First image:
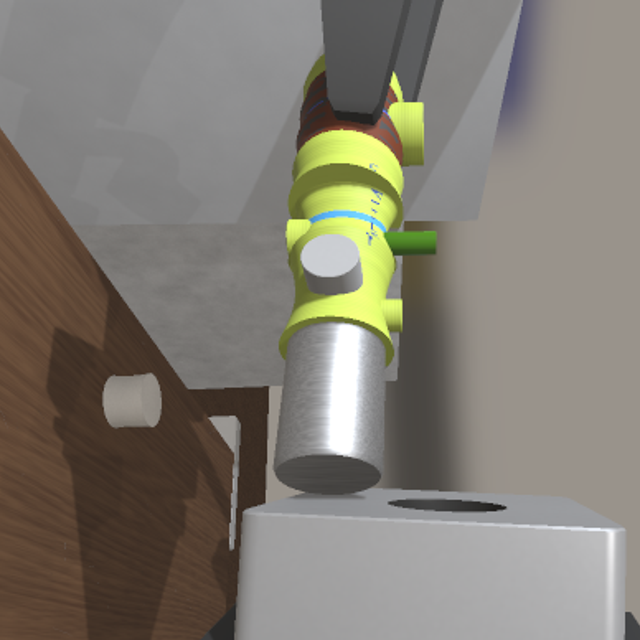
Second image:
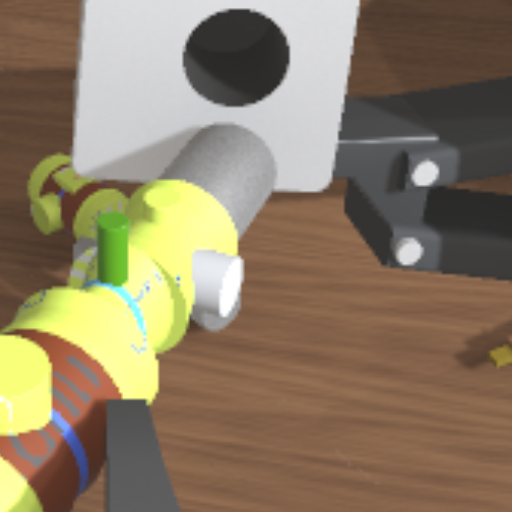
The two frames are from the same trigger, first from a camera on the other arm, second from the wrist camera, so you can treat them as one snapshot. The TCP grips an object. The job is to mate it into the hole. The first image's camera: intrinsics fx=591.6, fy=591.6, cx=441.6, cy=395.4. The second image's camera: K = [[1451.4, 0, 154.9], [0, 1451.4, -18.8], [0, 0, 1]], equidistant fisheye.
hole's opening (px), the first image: (447, 504)
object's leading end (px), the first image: (328, 476)
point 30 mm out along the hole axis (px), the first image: (456, 270)
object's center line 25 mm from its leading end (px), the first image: (339, 317)
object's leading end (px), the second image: (233, 163)
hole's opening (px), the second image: (236, 58)
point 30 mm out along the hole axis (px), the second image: (256, 160)
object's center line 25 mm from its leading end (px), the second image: (161, 256)
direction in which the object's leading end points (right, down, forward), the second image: [0.41, -0.38, 0.83]
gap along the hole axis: 3 mm
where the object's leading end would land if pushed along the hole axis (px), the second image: (231, 153)
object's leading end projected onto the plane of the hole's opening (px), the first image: (327, 500)
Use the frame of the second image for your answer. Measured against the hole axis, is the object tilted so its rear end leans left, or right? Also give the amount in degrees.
26.0 degrees left
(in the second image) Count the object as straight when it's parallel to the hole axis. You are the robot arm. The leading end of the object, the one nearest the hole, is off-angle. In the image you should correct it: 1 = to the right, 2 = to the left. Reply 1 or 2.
2
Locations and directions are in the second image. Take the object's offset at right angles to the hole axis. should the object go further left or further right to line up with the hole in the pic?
further right
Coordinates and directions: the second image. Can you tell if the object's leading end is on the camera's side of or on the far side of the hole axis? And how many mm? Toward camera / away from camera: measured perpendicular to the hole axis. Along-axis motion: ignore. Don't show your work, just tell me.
15 mm to the far side
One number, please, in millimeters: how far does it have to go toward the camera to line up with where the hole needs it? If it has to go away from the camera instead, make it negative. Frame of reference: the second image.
+15 mm
